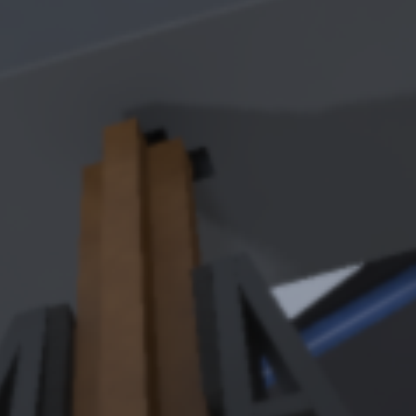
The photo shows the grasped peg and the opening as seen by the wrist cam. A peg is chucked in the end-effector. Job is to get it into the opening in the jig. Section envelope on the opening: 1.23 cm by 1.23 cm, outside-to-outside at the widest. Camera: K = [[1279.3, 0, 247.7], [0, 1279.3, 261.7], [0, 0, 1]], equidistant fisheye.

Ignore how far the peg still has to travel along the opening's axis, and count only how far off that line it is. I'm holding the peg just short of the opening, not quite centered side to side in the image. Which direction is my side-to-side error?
Leftward.
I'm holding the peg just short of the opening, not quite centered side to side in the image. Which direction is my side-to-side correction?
Rightward.
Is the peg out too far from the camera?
No
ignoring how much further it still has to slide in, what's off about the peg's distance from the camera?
it's too close
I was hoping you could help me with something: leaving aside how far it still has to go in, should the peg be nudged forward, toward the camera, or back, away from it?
back
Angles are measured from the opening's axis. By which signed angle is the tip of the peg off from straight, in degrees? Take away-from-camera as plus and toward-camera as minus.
+2.3°
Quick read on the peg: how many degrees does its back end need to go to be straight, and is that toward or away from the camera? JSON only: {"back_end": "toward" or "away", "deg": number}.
{"back_end": "away", "deg": 2.3}
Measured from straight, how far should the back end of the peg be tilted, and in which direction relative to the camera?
2.3°, away from the camera
